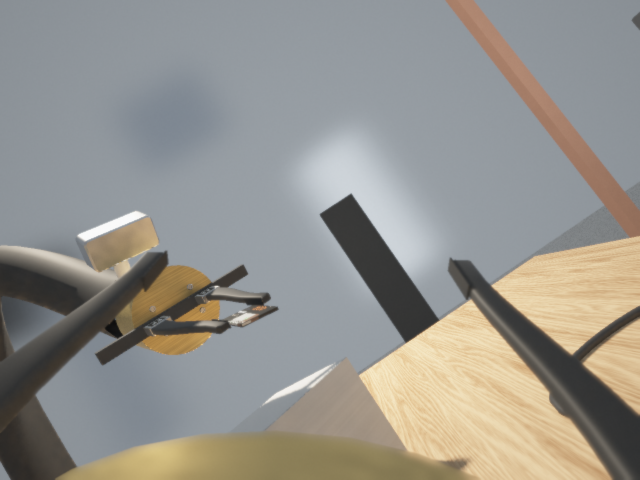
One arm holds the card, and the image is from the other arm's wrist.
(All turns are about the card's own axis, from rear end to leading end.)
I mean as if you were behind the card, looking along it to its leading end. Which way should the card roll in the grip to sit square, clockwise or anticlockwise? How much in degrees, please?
Clockwise, 8.3°
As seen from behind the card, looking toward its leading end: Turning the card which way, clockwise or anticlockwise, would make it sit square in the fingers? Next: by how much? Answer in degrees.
Clockwise, 8.3°
